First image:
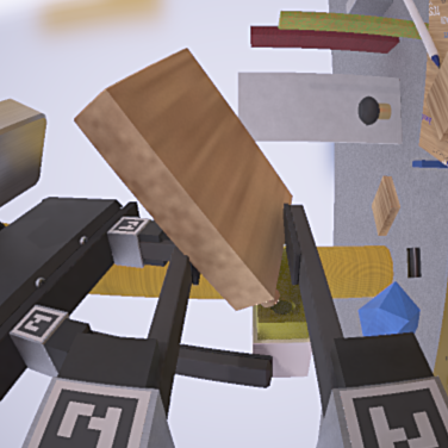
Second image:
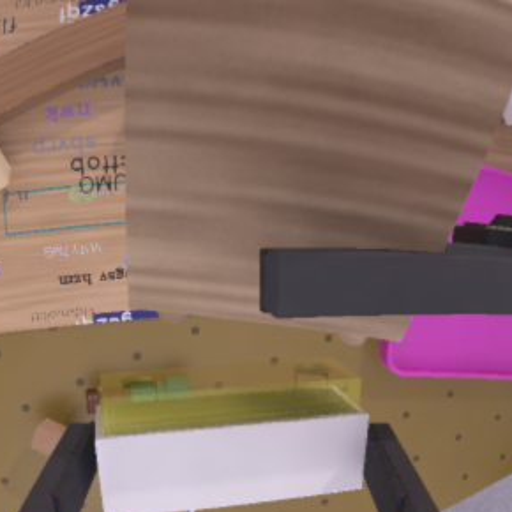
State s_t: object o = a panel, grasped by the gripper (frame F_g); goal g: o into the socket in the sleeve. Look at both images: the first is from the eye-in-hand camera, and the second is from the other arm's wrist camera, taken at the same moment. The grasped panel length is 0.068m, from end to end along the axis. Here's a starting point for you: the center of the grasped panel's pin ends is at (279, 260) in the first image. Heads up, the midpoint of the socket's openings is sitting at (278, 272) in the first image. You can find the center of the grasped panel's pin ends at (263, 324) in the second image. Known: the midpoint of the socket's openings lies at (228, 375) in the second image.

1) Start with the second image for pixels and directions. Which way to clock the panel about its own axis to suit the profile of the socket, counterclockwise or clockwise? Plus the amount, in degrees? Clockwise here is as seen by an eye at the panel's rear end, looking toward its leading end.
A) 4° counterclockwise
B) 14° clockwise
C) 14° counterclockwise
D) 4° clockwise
C
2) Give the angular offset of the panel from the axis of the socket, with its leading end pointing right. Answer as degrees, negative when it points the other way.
-7
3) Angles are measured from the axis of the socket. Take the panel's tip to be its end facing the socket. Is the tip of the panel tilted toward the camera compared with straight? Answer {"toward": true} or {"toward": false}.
{"toward": false}
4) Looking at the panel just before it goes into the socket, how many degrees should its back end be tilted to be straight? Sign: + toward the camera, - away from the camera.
-33°
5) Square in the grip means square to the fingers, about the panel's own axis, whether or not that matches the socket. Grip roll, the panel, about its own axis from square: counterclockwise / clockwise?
clockwise
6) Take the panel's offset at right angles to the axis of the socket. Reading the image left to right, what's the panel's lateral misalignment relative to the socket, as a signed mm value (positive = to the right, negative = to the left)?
+7 mm
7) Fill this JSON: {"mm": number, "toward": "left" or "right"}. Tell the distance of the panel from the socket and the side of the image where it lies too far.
{"mm": 7, "toward": "right"}
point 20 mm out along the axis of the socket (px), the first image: (280, 220)
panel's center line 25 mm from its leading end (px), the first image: (233, 199)
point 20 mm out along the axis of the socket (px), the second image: (227, 272)
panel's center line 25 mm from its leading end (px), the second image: (286, 218)
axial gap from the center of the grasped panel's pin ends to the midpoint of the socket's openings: 10 mm
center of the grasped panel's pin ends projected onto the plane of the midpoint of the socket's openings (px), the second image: (262, 373)
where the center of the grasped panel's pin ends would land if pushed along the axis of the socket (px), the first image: (278, 285)
